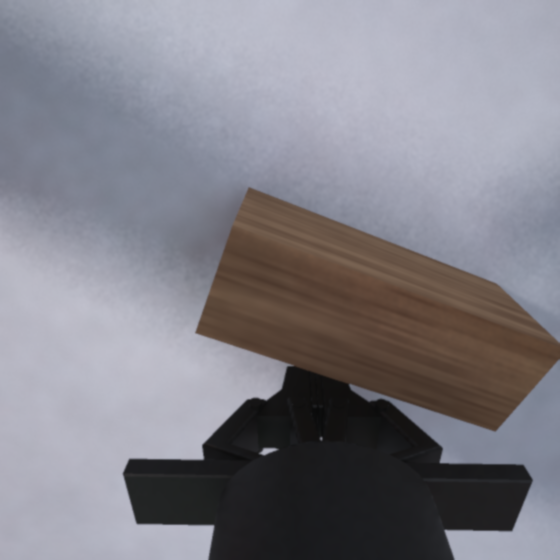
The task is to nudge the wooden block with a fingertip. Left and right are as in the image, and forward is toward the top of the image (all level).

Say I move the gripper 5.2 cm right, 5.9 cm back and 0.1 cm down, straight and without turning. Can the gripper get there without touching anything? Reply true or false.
true

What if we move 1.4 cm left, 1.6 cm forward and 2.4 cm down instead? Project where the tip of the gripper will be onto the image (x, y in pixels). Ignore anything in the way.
(281, 317)

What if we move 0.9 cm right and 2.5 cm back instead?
(331, 425)

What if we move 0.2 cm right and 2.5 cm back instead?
(316, 426)

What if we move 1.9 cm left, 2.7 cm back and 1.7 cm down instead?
(270, 400)

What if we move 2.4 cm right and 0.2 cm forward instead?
(371, 379)

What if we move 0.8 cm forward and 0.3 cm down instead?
(314, 361)
